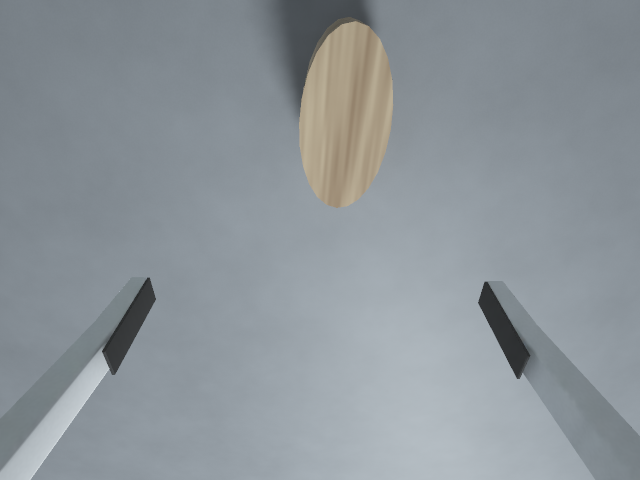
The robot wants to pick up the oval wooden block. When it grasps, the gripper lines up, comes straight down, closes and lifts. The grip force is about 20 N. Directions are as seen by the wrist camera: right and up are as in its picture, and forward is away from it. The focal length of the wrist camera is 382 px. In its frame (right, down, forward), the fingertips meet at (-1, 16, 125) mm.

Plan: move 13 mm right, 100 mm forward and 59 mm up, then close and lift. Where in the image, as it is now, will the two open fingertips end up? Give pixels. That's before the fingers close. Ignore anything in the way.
(248, 166) and (430, 168)

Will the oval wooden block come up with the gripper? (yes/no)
yes

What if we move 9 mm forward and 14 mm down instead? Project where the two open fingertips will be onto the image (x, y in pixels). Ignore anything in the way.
(163, 325) and (470, 329)

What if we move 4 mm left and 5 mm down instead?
(140, 304) and (468, 308)

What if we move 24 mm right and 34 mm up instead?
(228, 182) and (555, 186)

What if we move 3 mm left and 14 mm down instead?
(143, 331) and (471, 335)

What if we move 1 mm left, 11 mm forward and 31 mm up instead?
(165, 198) and (465, 201)

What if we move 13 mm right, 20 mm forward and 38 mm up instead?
(210, 181) and (492, 185)
